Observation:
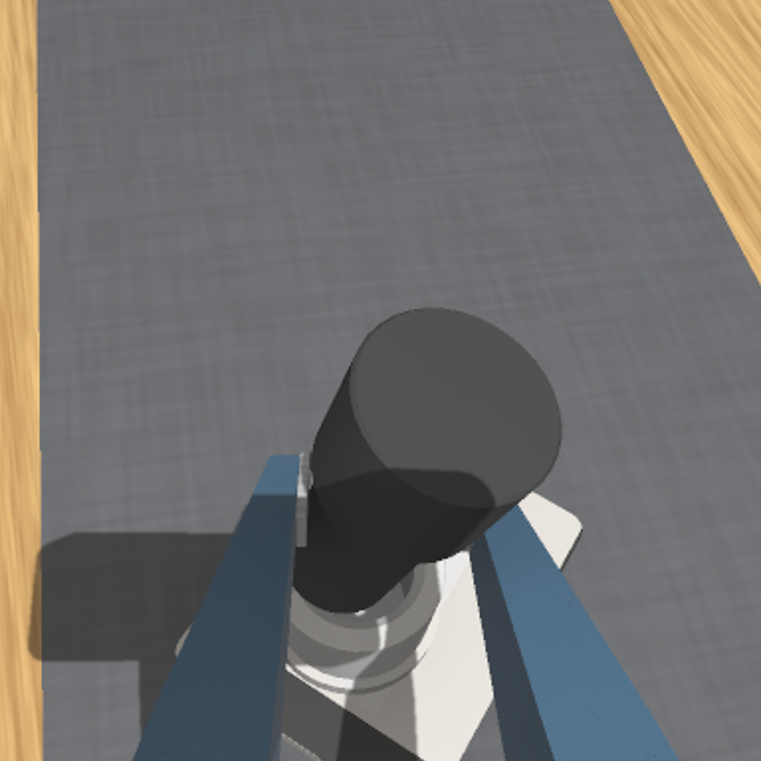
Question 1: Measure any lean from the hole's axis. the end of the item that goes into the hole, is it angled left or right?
left

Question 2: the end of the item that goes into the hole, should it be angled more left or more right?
right

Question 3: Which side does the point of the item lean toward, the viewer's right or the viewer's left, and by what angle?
The viewer's left, 13°

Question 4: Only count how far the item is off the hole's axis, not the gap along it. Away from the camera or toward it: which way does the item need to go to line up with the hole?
away

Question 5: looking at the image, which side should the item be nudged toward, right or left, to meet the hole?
right
